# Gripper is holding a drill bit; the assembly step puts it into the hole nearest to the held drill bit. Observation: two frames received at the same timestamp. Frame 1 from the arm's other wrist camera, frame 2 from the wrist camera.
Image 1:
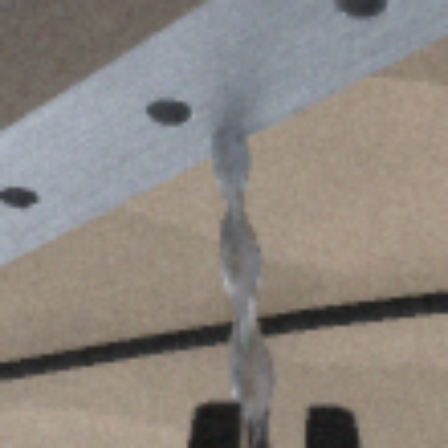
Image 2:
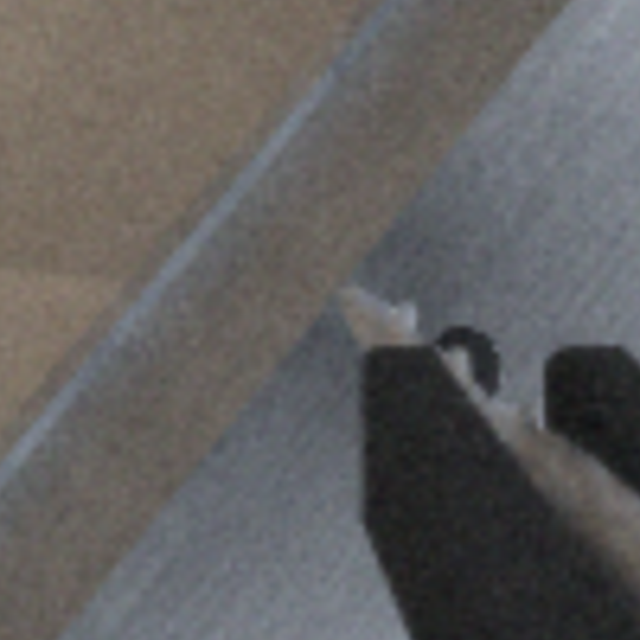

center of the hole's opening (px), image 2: [466, 368]
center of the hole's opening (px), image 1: [169, 113]
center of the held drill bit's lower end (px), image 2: [369, 310]

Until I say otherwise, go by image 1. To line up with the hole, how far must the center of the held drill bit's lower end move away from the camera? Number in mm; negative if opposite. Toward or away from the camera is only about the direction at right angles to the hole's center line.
-3
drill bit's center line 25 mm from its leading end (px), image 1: [254, 406]
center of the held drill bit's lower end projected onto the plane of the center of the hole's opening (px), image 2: [367, 309]
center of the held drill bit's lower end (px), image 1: [229, 135]

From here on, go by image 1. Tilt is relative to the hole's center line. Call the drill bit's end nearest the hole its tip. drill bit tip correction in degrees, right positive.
7

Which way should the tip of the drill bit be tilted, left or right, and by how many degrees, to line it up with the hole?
Right, 7 degrees
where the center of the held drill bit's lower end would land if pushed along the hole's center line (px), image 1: [229, 132]
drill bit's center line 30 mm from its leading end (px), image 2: [545, 474]

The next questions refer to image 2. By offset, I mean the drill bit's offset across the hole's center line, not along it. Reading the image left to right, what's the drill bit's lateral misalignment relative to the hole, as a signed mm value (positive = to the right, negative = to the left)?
-6 mm

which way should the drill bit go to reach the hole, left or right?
right
